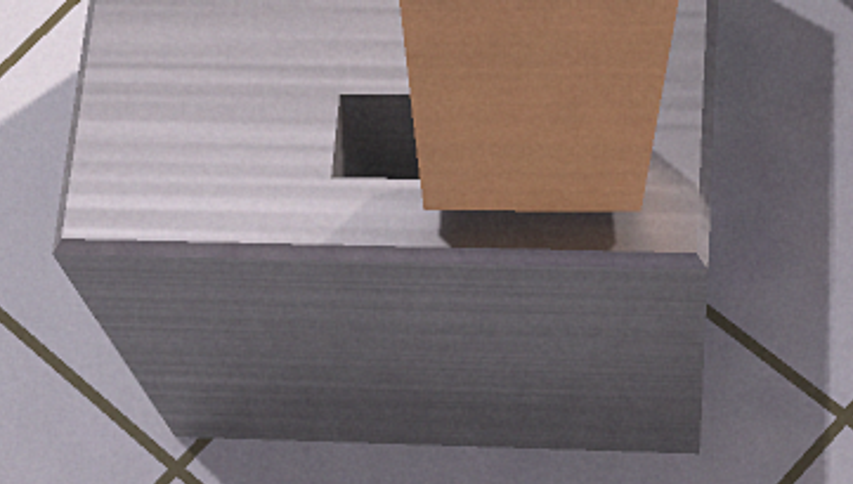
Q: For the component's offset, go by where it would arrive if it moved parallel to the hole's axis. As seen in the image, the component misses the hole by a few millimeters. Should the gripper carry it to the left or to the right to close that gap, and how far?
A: To the left, 5.1 mm

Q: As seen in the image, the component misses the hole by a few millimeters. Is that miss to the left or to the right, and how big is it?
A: To the right, 5.1 mm

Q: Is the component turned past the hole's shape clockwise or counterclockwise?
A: counterclockwise

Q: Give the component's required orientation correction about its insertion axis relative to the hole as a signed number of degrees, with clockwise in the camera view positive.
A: 3°

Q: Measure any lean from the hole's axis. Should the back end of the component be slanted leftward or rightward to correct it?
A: It should be slanted leftward.

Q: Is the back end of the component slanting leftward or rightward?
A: It slants rightward.

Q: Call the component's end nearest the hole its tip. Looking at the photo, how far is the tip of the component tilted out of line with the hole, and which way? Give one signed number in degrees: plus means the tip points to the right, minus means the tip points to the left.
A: -3°

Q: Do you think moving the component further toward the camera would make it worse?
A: Yes

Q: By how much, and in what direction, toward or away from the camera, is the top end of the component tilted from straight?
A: 7° toward the camera

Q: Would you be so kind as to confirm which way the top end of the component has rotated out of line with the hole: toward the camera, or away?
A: Toward
